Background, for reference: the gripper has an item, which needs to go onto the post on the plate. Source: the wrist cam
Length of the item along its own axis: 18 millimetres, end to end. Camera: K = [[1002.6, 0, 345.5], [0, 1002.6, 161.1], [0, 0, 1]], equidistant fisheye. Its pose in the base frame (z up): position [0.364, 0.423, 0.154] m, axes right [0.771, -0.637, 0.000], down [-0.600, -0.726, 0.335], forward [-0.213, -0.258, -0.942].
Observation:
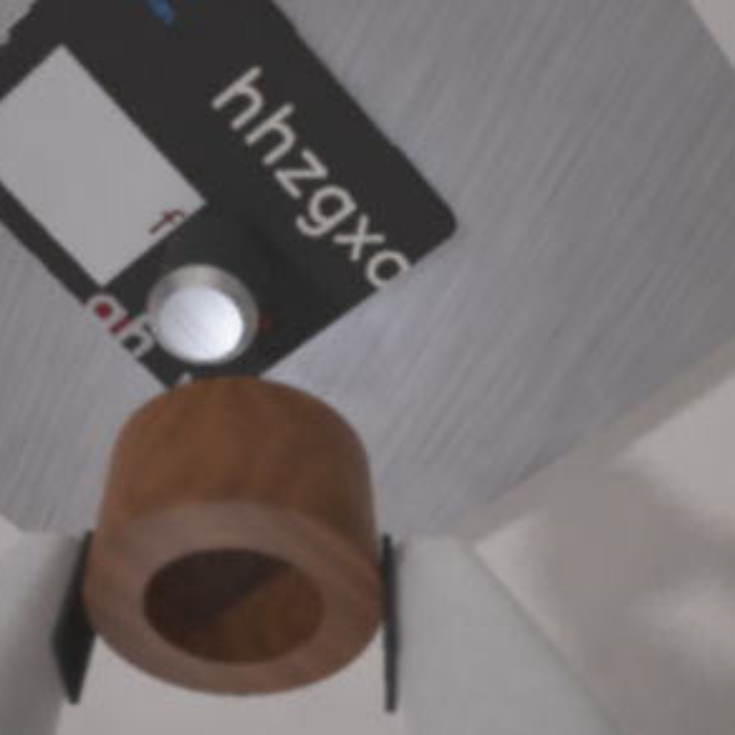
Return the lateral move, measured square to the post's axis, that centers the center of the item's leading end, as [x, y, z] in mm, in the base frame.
[-6.2, 5.4, 0.0]
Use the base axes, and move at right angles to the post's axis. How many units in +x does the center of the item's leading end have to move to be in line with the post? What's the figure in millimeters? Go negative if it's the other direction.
-6
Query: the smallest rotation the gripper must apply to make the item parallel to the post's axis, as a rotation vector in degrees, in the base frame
[-5, 0, 0]
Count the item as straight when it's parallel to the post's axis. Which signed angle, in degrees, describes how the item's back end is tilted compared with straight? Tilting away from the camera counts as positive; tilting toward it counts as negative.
+3°
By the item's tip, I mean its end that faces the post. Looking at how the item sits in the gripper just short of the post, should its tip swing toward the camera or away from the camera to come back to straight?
Its tip should swing 3° away from the camera.
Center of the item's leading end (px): (240, 479)
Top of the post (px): (200, 323)
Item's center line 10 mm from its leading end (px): (236, 549)
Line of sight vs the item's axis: 41 deg
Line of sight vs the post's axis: 30 deg
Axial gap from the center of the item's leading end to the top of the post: 32 mm
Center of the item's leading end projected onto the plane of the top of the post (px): (263, 325)
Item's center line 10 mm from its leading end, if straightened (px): (230, 544)
